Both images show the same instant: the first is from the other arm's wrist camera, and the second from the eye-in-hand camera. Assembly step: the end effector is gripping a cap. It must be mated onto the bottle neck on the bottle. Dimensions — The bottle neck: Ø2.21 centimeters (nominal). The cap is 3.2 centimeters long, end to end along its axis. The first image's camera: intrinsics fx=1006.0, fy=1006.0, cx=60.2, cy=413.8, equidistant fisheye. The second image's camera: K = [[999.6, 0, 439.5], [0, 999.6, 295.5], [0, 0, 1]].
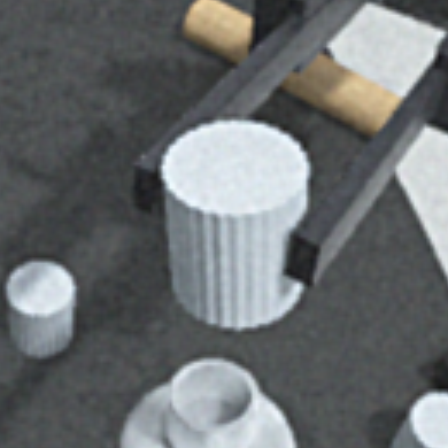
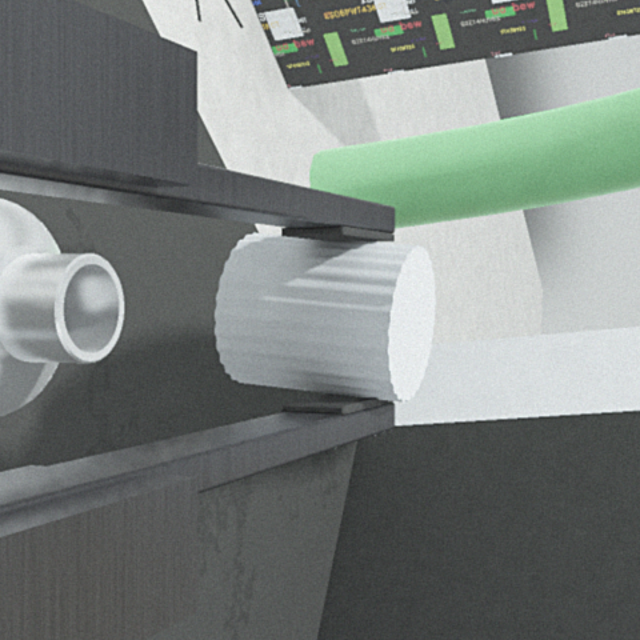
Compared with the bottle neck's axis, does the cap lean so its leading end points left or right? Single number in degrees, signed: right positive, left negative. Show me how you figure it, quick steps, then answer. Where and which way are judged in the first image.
Leading end at (237, 278)
30 mm back along its center line: (235, 172)
If it were straight, that would be at (249, 174)
The difference has a component of 14.0 px left
At about 5.21 px/mm, that's 14.0 / 5.21 = 2.7 mm
Its back end leans asin(2.7 / 30) = 5° that way, so its leading end points right
So: 5
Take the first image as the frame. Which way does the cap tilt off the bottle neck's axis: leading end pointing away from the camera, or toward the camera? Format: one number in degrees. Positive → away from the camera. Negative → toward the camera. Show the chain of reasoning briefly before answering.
If it were straight, the cap would be seen about 43° from end-on
It's seen about 43° from end-on
Its back end leans 43 - 43 = 0°
So: 0
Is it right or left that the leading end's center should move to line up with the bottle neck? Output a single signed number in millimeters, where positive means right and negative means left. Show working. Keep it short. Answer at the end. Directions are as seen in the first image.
Leading end at (237, 278), bottle neck at (214, 394)
Gap along the axis ≈ 37.7 mm
Pushed straight on, it lands at (224, 383)
Its miss has a component of 9.0 px right
Scale that way ≈ 4.12 px/mm
Offset = 9.0 / 4.12 = 2.2 mm
So: -2.2
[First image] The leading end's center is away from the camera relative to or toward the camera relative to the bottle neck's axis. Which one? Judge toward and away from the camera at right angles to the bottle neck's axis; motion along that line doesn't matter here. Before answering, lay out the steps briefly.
The first image: leading end at (237, 278), bottle neck at (214, 394)
The second image: leading end at (250, 307), bottle neck at (92, 308)
Let g be the gap along the axis, d the offset away from the first image's camera, and s the offset to the right in the first image
s ≈ 2.2 mm
In the first image it looks 25.1 mm out along the axis: 0.59 g + 0.81 d - 0.01 s = 25.1
In the second image it looks 27.9 mm out along the axis: 0.81 g - 0.53 d - 0.25 s = 27.9
Solving: g = 37.5 mm, d = 3.7 mm
So: Away
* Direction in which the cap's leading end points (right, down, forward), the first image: [0.14, 0.58, 0.80]
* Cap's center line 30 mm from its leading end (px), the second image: (404, 323)
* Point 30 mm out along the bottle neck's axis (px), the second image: (225, 309)
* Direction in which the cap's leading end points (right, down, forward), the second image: [-0.96, -0.09, 0.26]
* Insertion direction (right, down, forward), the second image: [-0.96, 0.00, 0.29]
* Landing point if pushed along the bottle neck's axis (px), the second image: (79, 306)
